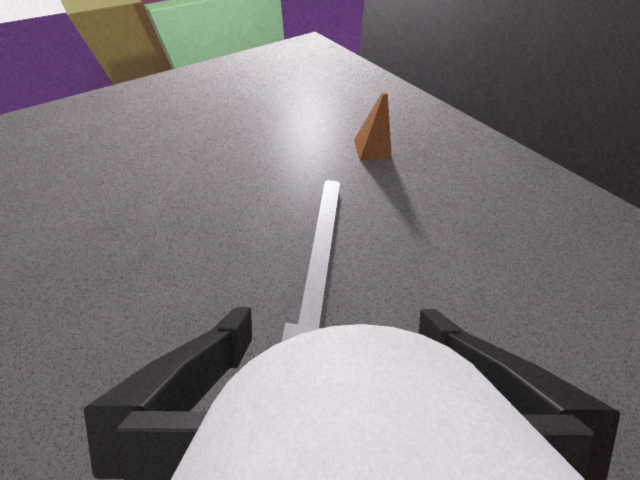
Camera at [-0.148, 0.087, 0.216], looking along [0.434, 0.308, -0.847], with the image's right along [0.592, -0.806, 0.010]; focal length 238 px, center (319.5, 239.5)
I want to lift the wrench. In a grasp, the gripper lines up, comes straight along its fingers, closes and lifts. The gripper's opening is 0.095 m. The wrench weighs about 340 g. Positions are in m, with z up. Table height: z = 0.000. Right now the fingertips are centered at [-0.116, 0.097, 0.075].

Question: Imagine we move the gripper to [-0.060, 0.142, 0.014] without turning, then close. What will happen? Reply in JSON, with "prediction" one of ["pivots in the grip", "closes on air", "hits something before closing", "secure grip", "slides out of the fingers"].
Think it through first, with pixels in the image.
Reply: Open fingertips: [275, 261] and [375, 262]
Their height above the table: 0.014 m
Way in: clear.
The fingers overlap it by 0.003 m from their tips.
Width at the pads: 0.017 m
Once gripped, the pads press on it about 10° from head-on.
Weight: about 340 g
Center of mass: [318, 268]
The pads can hold that.
Answer: {"prediction": "secure grip"}

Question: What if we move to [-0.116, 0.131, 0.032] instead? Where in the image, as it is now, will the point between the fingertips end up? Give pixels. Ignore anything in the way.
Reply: [295, 310]

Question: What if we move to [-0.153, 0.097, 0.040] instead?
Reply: [299, 386]
